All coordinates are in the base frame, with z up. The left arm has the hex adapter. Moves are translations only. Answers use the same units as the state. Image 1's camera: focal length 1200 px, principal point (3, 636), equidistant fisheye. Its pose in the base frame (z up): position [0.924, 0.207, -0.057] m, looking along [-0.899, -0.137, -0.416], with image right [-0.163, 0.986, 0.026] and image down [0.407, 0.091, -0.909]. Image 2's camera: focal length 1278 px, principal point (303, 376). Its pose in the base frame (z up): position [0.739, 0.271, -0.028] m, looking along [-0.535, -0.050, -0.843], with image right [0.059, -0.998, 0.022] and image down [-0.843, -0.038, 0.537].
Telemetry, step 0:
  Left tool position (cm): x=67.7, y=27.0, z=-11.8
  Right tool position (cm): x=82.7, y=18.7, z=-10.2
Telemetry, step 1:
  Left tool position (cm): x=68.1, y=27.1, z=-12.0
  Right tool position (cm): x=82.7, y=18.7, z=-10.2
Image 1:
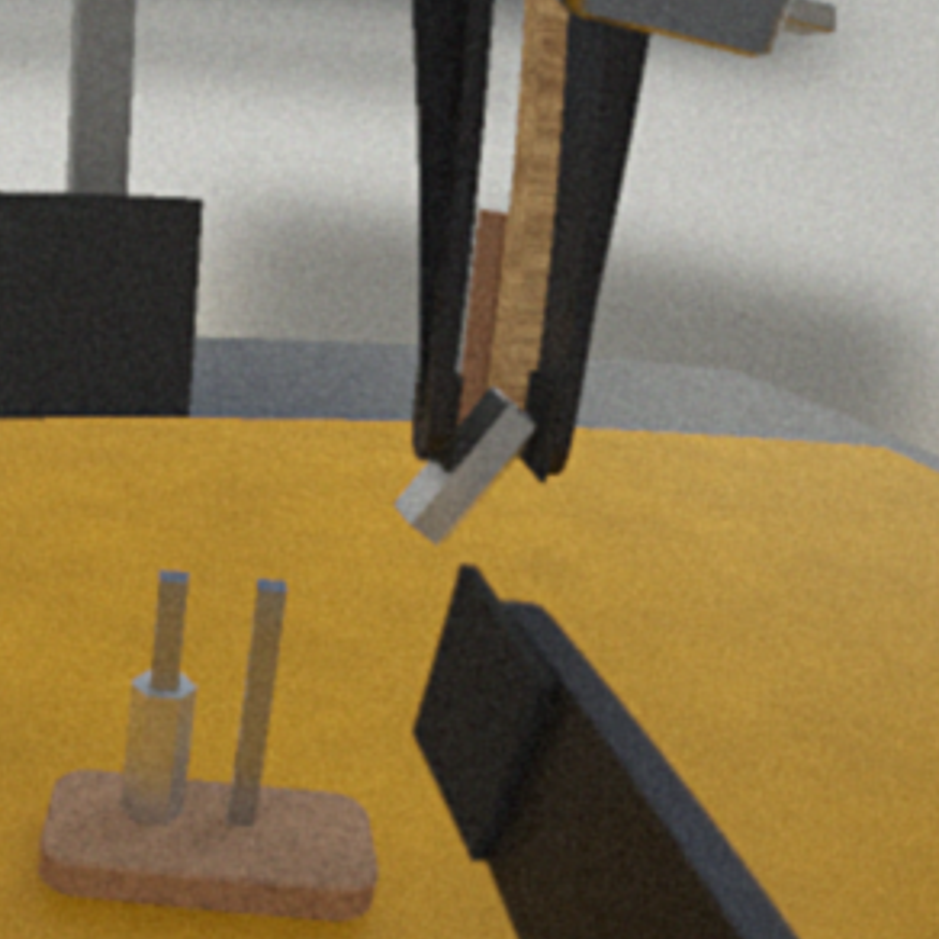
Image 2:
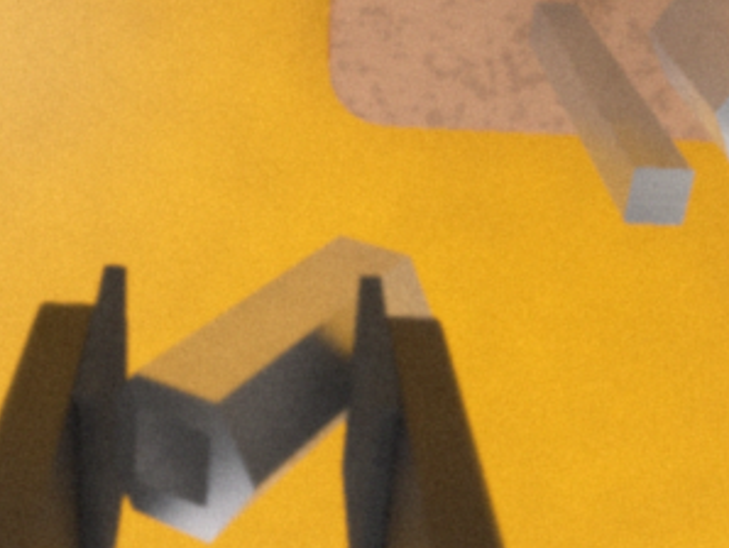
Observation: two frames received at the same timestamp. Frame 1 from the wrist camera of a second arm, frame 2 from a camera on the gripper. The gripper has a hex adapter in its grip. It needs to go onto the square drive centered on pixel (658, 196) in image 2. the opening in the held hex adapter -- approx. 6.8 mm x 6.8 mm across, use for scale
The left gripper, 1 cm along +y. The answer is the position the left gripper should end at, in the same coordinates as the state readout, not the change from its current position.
x=68.1, y=28.1, z=-12.0
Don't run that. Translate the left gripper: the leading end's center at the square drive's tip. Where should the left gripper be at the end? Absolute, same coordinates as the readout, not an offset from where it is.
x=68.7, y=24.0, z=-13.5
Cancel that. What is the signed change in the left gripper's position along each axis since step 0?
x=0.4, y=0.1, z=-0.2
